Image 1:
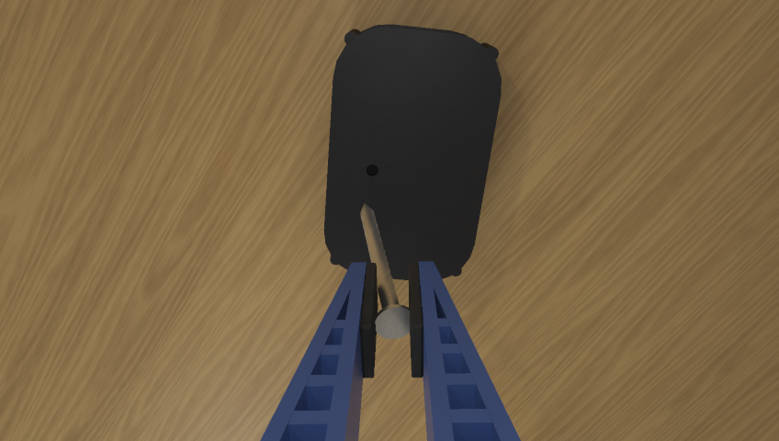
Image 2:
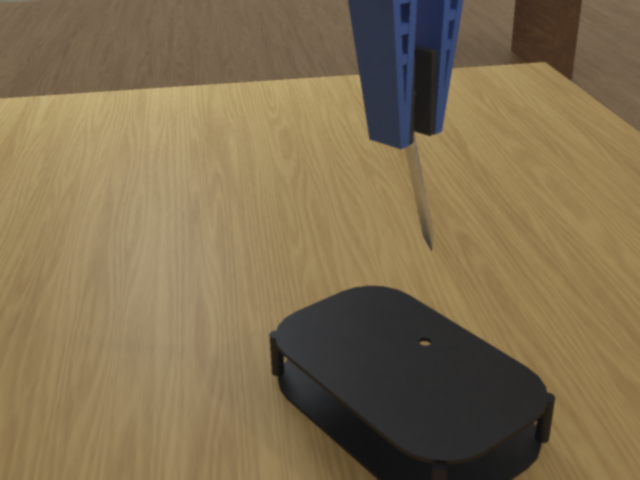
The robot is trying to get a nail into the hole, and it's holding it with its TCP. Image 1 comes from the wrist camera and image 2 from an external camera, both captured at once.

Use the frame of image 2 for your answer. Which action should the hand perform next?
Tilt the nail's back end 12° right and 3° to the far side, pivoting on its tip. Shift the nail 0.9 mm left. Then guide it straight in.
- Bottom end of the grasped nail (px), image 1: (364, 204)
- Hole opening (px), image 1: (372, 170)
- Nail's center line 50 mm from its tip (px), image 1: (389, 302)
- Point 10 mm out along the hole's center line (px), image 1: (371, 178)
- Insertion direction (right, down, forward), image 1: [0.01, -0.38, 0.92]
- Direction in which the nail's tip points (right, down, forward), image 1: [-0.16, -0.49, 0.86]
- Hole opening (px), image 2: (424, 341)
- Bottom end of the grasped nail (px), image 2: (431, 250)
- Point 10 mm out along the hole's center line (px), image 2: (425, 318)
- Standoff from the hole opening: 37.8 mm
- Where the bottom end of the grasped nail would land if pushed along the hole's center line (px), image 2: (427, 340)
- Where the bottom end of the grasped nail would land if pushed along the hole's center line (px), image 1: (370, 169)
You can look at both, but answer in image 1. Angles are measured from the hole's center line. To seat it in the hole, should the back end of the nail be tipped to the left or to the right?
left
